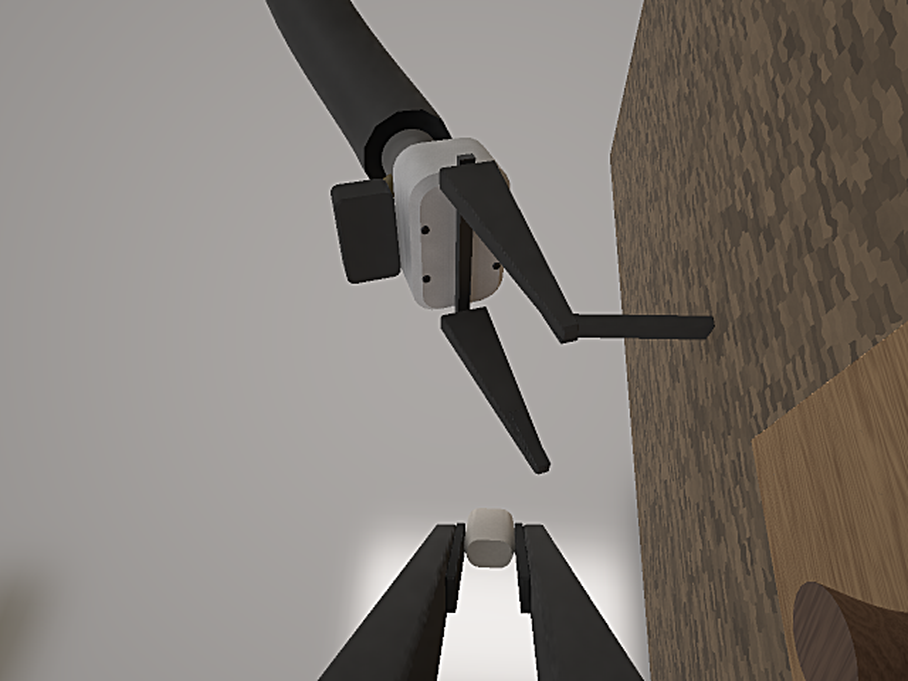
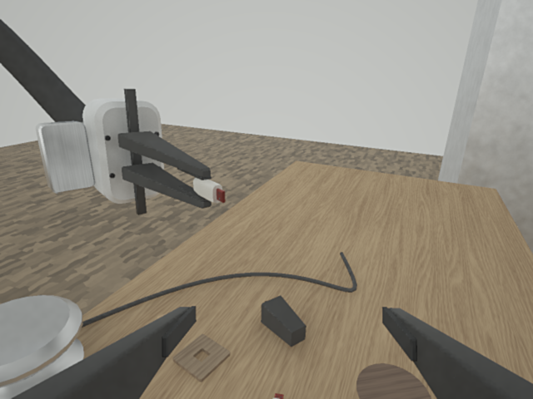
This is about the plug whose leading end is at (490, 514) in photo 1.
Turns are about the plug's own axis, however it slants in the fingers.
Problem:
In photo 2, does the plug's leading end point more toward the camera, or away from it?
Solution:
Toward
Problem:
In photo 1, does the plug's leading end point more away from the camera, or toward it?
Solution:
Away
